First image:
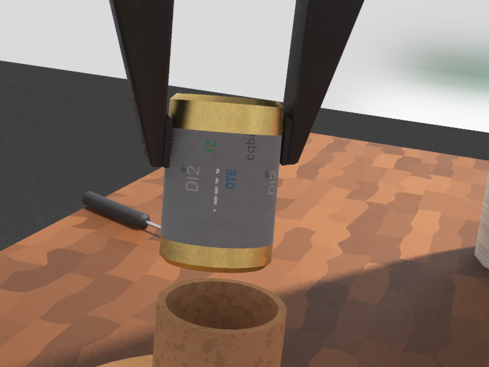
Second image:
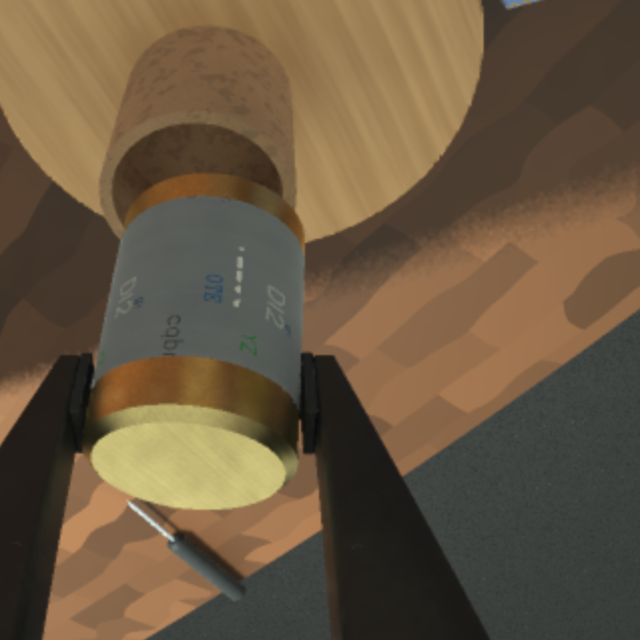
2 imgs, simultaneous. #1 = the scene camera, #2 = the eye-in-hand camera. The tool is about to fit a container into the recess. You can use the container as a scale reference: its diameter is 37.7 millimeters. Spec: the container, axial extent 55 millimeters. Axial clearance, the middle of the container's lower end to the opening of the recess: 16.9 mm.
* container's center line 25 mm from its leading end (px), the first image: [220, 188]
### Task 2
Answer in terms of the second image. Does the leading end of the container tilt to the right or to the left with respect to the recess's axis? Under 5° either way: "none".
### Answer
none
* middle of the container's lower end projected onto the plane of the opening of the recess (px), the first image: [210, 308]
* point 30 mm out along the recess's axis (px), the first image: [229, 222]
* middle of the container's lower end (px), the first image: [215, 262]
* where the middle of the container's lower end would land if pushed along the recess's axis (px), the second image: [218, 186]
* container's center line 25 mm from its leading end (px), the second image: [203, 328]
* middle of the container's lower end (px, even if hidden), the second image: [215, 231]
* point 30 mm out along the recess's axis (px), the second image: [187, 283]
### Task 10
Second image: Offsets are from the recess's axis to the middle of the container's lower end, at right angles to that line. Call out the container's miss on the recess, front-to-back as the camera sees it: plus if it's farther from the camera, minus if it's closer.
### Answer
-3.6 mm
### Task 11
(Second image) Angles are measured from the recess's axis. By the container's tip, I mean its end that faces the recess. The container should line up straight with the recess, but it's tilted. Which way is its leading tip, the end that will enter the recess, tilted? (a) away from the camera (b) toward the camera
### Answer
b
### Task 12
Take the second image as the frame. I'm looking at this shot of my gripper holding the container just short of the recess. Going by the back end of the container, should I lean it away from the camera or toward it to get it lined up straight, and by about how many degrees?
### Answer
Toward the camera, 10°
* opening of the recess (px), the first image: [222, 303]
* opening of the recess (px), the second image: [197, 197]
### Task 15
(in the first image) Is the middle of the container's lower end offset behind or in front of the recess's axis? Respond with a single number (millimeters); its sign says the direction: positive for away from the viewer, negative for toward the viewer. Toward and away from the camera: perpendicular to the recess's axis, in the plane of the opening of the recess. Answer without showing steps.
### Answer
-4.5
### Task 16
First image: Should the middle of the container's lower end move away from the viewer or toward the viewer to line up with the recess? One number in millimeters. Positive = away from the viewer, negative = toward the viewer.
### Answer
4.5
